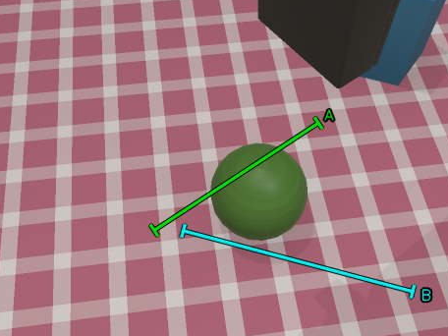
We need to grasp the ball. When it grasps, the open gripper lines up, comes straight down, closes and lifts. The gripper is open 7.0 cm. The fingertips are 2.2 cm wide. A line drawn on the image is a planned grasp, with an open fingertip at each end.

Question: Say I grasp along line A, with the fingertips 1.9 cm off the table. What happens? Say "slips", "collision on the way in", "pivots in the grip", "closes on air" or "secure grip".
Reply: secure grip
